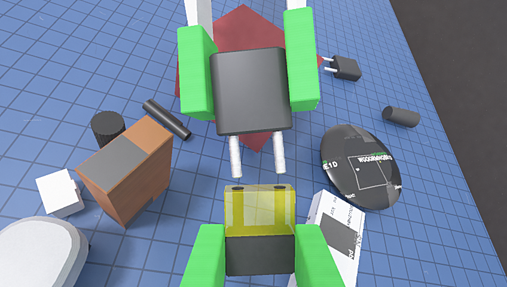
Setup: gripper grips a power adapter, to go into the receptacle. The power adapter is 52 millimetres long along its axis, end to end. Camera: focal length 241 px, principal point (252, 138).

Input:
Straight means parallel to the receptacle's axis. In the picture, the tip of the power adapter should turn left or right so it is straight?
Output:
left

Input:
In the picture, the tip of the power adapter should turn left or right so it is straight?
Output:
left

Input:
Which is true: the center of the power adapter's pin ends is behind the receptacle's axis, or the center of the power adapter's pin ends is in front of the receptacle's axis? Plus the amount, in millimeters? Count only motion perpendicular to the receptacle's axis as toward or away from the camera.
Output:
4 mm in front

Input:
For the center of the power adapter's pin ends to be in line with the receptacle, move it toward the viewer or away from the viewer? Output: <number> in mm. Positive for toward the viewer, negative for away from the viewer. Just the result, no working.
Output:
-4

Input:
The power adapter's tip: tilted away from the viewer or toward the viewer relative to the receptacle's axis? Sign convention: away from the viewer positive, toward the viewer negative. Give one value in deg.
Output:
-4.4

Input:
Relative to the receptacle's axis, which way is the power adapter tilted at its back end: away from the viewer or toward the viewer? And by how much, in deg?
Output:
4.4 deg away

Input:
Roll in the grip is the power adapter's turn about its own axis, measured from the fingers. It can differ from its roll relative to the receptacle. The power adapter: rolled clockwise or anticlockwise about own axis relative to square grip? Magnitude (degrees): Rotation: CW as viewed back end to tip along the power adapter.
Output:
8.9 deg anticlockwise
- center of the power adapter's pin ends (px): (259, 175)
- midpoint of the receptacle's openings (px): (258, 187)
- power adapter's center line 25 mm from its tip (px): (253, 117)
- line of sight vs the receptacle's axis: 73.9 deg

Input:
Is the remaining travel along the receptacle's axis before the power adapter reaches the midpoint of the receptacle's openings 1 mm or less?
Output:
no
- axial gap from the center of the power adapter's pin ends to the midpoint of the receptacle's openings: 7 mm
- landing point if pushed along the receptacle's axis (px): (259, 190)
